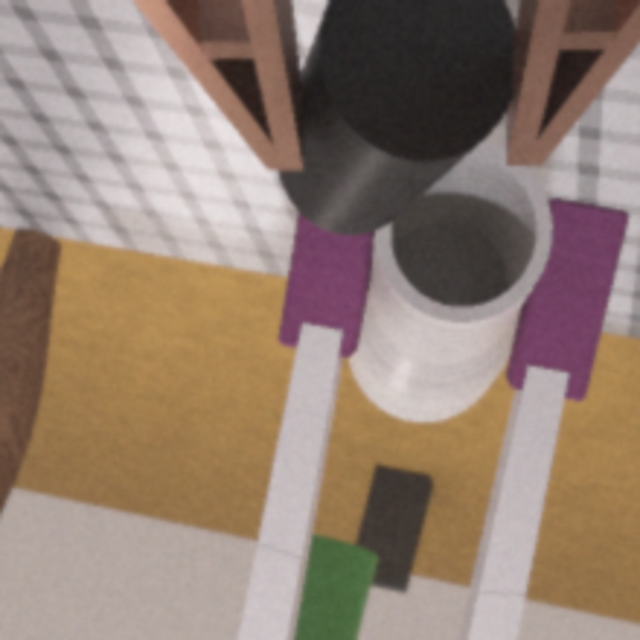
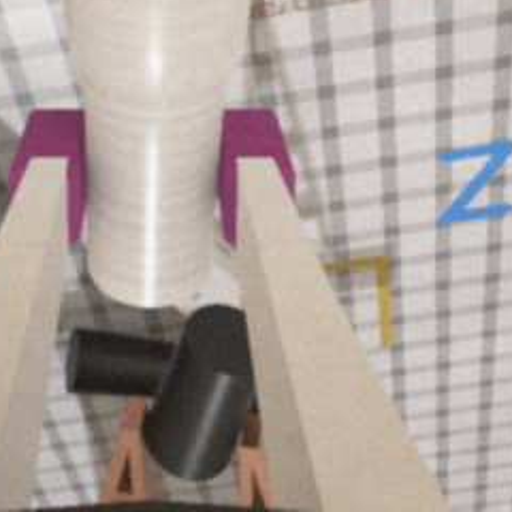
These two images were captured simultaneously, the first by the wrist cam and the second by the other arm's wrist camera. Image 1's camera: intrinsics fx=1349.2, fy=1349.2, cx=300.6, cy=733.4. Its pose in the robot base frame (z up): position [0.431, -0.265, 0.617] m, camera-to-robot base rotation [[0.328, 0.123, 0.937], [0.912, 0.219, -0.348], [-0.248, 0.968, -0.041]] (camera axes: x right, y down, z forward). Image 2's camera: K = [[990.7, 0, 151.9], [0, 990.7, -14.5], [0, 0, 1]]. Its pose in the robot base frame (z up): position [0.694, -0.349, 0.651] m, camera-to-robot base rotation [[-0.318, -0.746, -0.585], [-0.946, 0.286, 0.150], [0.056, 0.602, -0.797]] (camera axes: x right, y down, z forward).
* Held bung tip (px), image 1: (348, 158)
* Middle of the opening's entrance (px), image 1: (463, 232)
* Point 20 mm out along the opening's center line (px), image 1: (482, 178)
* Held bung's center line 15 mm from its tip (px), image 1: (384, 106)
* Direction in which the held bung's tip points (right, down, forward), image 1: [-0.18, -0.11, 0.98]
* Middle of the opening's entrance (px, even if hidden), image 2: (149, 259)
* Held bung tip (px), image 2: (227, 338)
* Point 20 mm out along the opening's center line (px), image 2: (147, 349)
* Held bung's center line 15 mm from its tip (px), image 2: (204, 395)
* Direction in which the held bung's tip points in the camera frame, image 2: [0.22, -0.84, -0.49]
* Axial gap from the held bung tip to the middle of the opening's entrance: 17.3 mm
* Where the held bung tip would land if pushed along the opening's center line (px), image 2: (233, 259)
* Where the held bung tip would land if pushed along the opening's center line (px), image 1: (347, 207)
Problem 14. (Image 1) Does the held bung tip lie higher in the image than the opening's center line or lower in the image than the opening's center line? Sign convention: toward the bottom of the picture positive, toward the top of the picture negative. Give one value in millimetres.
-2.8
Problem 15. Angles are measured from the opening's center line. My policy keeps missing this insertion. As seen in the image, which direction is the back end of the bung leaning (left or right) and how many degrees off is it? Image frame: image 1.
Right, 12 degrees
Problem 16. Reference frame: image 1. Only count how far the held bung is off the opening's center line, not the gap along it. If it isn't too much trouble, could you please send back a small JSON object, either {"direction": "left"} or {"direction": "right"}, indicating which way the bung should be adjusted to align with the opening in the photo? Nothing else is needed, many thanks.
{"direction": "right"}
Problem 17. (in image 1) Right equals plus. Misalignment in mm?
-12.9 mm
